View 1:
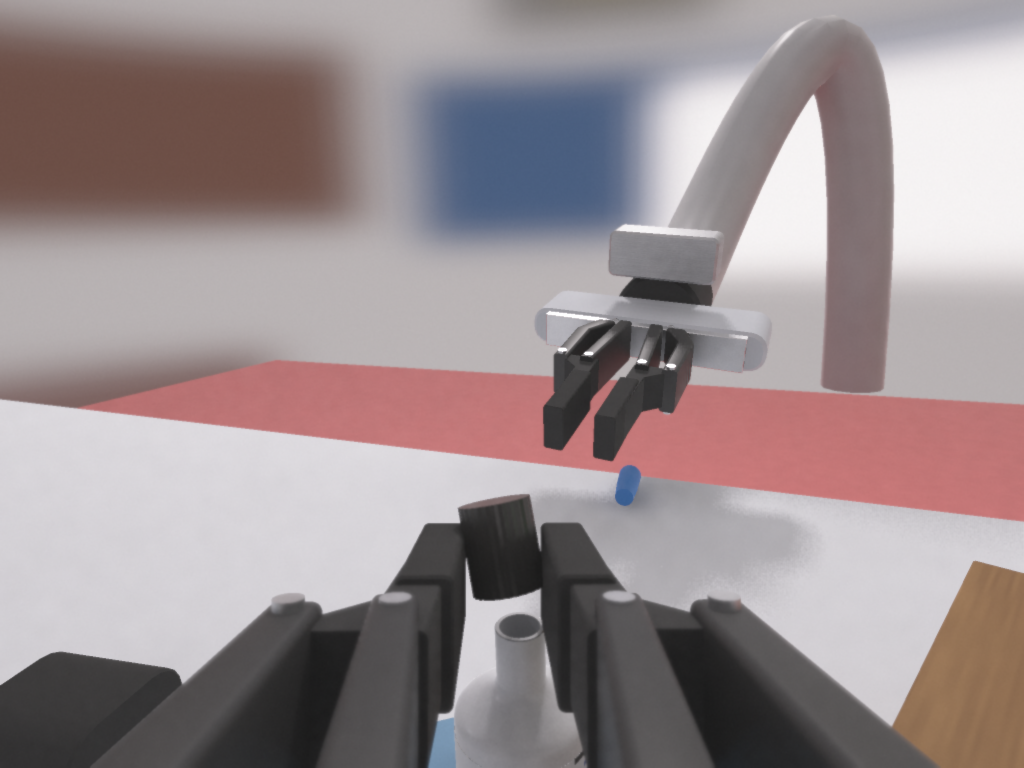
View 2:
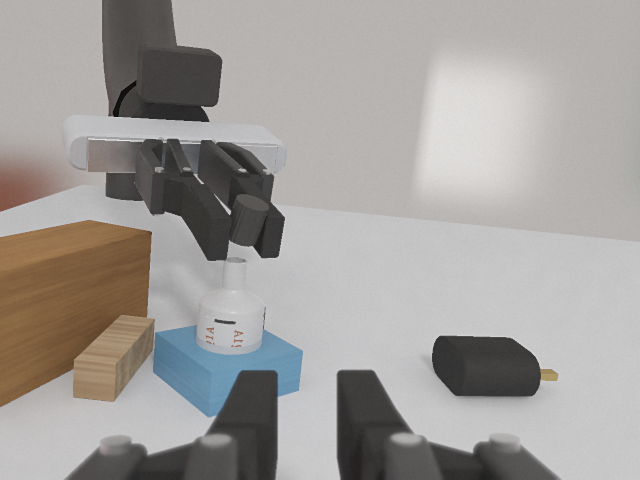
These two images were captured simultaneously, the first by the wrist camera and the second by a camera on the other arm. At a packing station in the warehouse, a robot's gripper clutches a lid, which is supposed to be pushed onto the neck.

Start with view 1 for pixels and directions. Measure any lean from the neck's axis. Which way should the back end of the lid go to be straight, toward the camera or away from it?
Toward the camera, by 17°.

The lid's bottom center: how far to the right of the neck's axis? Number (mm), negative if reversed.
-2

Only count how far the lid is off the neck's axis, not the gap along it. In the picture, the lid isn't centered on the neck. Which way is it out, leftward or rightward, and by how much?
Leftward, 2 mm

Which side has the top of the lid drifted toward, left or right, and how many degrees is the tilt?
Left, 8°

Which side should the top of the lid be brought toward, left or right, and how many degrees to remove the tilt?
Right, 8°

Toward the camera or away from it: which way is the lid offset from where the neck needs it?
Toward

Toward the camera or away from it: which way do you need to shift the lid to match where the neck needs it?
Away
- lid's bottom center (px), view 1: (509, 589)
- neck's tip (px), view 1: (519, 625)
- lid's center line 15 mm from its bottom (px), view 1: (497, 523)
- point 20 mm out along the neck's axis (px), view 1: (517, 546)
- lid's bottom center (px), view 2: (239, 237)
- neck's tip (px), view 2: (235, 260)
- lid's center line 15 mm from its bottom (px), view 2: (249, 211)
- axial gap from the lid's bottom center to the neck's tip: 11 mm
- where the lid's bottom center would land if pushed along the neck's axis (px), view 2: (238, 258)
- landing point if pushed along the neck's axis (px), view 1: (510, 632)

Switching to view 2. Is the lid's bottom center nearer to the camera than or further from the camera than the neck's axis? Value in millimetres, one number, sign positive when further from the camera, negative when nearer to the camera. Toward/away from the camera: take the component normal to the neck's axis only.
3

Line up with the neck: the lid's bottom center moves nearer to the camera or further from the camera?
nearer
